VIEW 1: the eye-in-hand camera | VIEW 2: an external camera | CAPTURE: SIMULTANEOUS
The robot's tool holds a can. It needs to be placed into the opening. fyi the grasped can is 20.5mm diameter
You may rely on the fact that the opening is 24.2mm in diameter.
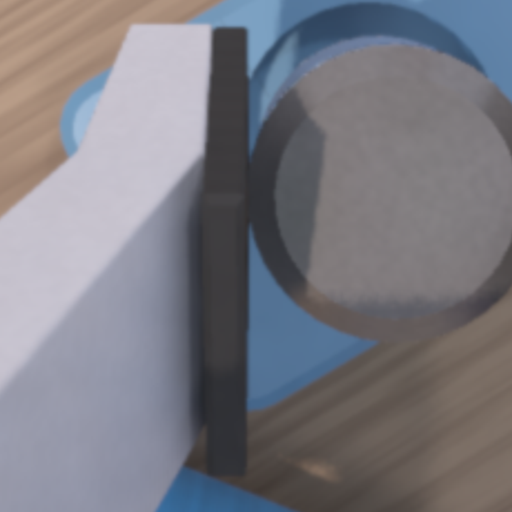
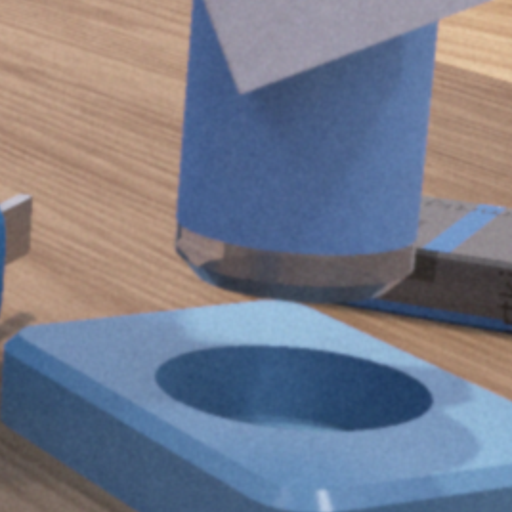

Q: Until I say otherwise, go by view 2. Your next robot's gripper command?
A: It's lined up and straight, so slide it straight in.
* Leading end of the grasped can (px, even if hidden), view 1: (376, 154)
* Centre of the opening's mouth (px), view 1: (369, 133)
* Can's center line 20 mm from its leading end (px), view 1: (388, 179)
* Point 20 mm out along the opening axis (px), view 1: (384, 154)
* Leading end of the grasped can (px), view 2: (291, 278)
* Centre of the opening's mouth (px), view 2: (292, 386)
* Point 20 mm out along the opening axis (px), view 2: (312, 165)
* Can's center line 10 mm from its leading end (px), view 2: (300, 166)
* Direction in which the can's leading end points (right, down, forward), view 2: [-0.04, 0.97, 0.25]
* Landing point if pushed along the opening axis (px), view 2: (281, 385)
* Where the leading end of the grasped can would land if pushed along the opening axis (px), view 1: (370, 144)
